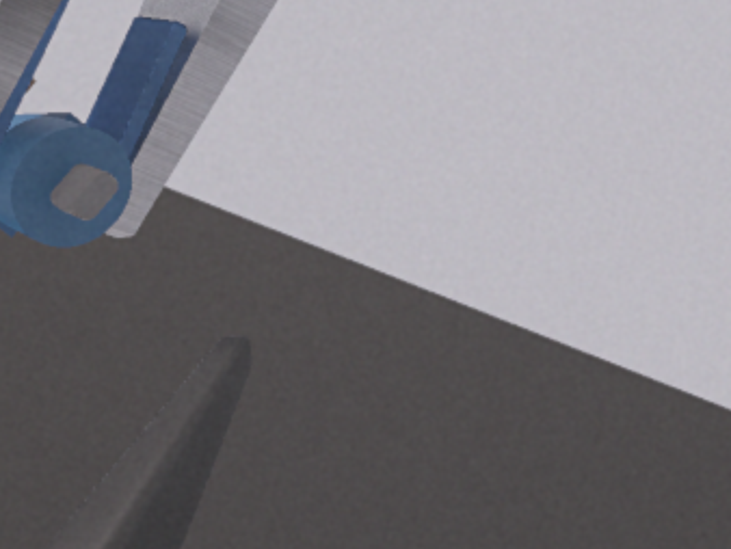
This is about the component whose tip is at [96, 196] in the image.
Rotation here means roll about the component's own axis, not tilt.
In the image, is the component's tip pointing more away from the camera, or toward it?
Toward

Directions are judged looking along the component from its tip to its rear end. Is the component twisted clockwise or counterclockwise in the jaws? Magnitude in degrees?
Clockwise, 18°

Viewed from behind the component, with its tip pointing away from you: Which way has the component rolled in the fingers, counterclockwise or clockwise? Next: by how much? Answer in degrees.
Counterclockwise, 18°
